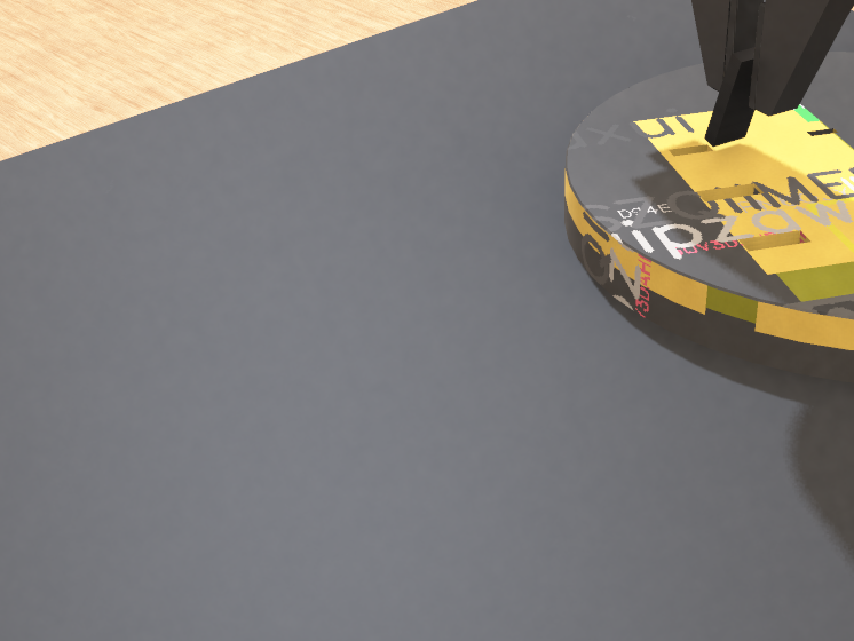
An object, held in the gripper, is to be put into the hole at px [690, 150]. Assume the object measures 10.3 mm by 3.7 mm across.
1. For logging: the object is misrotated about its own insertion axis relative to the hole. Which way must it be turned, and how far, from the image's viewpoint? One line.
clockwise 17 degrees

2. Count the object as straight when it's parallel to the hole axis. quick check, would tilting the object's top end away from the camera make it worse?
no

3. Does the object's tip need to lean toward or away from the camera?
It needs to lean toward the camera.

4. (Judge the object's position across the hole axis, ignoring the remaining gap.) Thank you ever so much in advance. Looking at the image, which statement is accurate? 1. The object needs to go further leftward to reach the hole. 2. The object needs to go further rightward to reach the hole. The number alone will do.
1

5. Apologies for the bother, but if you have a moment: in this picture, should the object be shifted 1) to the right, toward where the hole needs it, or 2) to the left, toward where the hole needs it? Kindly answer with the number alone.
2

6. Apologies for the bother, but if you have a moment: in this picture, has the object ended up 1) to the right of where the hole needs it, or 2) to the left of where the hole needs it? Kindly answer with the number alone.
1

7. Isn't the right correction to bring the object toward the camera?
Yes

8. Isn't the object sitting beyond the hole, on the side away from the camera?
Yes

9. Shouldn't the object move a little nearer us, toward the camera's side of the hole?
Yes

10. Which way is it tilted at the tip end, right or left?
left

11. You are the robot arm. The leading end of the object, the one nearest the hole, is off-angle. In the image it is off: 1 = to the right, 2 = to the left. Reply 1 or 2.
2
